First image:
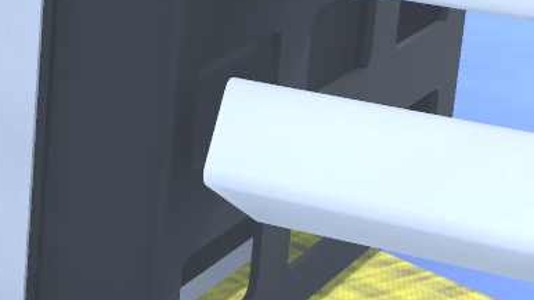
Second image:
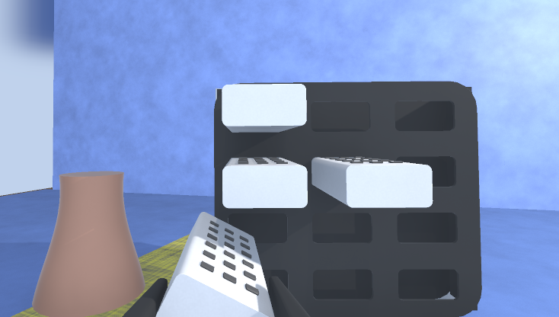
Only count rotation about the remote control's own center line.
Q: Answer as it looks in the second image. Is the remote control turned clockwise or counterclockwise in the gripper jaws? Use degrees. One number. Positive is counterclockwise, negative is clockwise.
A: -27.7
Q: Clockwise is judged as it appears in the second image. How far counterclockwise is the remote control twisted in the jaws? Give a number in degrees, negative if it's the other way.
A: -27.7
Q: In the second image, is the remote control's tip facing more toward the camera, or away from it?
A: away
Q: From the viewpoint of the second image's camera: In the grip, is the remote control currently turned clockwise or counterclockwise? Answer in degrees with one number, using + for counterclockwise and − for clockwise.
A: -27.7
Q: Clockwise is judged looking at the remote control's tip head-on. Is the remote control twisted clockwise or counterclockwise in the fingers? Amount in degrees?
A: counterclockwise, 27.7°
